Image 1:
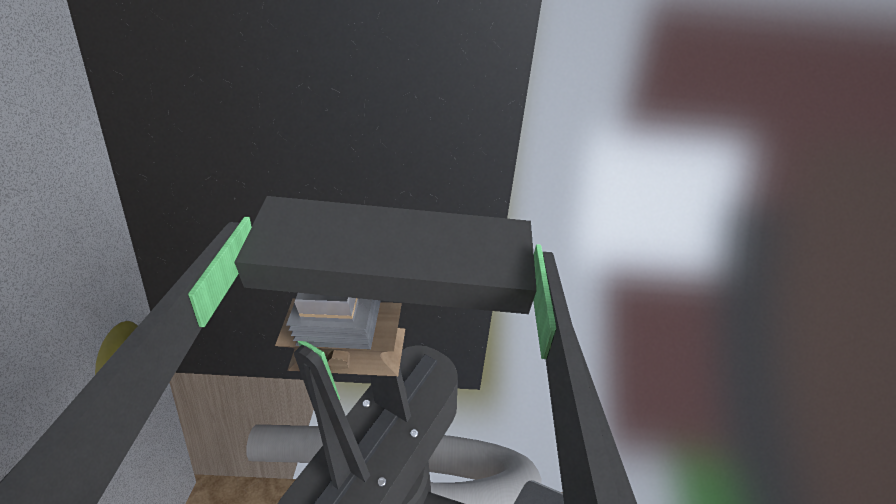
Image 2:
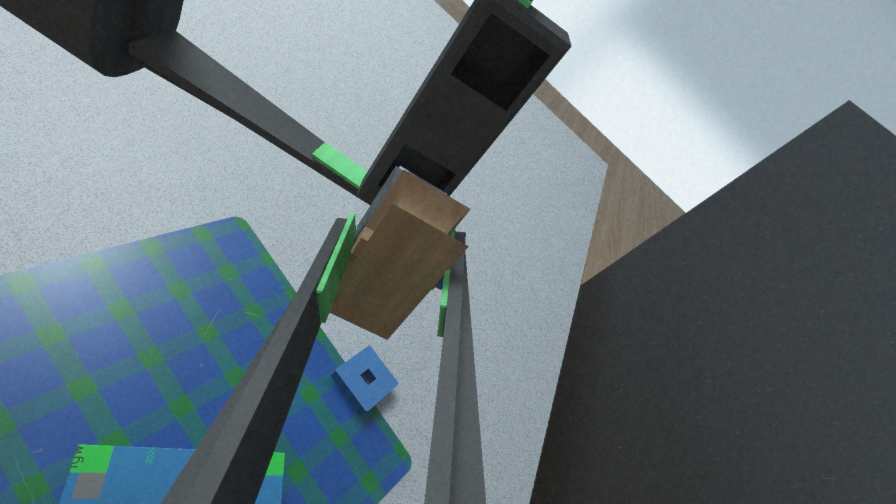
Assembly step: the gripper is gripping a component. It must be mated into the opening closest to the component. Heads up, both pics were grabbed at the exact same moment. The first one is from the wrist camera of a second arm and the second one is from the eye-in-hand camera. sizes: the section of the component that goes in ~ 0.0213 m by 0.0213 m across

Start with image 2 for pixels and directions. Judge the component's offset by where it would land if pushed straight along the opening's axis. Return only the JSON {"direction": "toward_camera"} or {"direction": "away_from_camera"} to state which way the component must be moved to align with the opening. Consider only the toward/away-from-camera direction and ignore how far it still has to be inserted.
{"direction": "toward_camera"}
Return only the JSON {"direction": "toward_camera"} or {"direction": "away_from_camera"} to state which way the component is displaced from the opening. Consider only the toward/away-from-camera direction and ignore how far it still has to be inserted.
{"direction": "away_from_camera"}
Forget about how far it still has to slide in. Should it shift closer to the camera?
Yes
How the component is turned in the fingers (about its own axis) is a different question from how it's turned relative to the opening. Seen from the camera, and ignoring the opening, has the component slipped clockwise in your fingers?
Yes
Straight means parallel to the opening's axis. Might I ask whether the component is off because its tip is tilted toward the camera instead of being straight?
No
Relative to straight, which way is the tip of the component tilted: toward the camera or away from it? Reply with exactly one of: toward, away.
away
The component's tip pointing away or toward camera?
away
